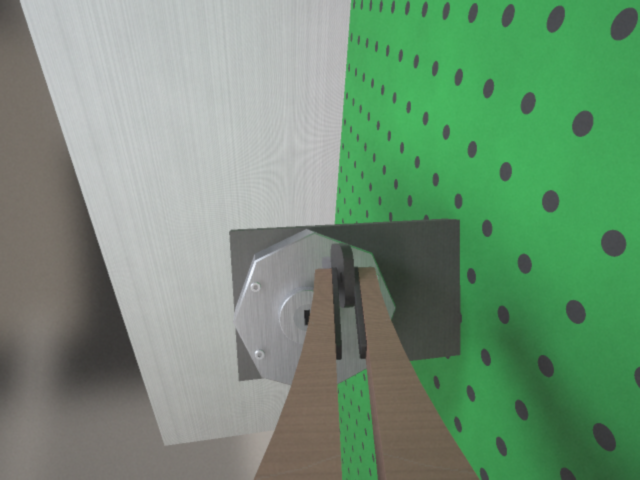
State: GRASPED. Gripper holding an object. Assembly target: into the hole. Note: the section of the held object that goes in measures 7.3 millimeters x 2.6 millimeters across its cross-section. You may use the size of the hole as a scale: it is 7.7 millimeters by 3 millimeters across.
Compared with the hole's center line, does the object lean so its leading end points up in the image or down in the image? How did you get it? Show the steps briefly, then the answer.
Leading end at [324, 264]
30 mm back along its center line: [338, 272]
If it were straight, that would be at [339, 275]
The difference has a component of 3.3 px up in the image
At about 2.58 px/mm, that's 3.3 / 2.58 = 1.3 mm
Its rear end leans asin(1.3 / 30) = 2° that way, so its leading end points down in the image
Answer: down

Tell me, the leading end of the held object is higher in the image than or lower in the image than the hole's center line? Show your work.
Leading end at [324, 264], hole at [307, 317]
Gap along the axis ≈ 7.7 mm
Pushed straight in, it lands at [321, 261]
Its miss has a component of 55.4 px up in the image
Scale that way ≈ 2.04 px/mm
Offset = 55.4 / 2.04 = 27.2 mm
Answer: higher

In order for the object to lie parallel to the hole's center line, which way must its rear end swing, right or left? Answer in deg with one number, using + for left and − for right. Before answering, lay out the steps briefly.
Leading end at [324, 264]
30 mm back along its center line: [338, 272]
If it were straight, that would be at [339, 275]
The difference has a component of 0.2 px left
At about 2.55 px/mm, that's 0.2 / 2.55 = 0.1 mm
Its rear end leans asin(0.1 / 30) = 0° that way
Answer: 0

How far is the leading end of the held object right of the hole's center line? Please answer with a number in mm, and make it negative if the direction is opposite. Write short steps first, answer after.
Leading end at [324, 264], hole at [307, 317]
Gap along the axis ≈ 7.7 mm
Pushed straight in, it lands at [321, 261]
Its miss has a component of 14.4 px right
Scale that way ≈ 2.05 px/mm
Offset = 14.4 / 2.05 = 7.0 mm
Answer: 7.0

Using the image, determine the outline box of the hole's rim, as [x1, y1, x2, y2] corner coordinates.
[303, 309, 310, 325]

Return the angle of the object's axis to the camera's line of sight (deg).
12

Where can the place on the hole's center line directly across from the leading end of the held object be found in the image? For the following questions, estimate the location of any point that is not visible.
[309, 322]
